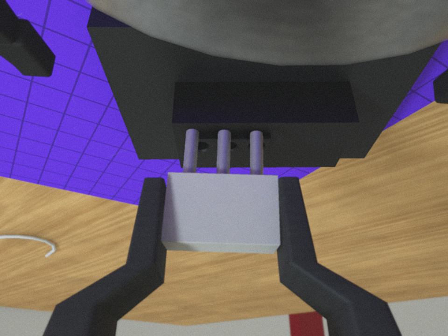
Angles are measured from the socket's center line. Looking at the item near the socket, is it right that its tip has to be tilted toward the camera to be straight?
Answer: No
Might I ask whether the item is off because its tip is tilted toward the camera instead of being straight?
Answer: Yes
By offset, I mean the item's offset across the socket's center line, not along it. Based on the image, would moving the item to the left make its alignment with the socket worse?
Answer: Yes
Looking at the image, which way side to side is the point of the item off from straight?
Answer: Right
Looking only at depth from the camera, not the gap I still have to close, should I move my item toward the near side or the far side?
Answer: Toward the far side.
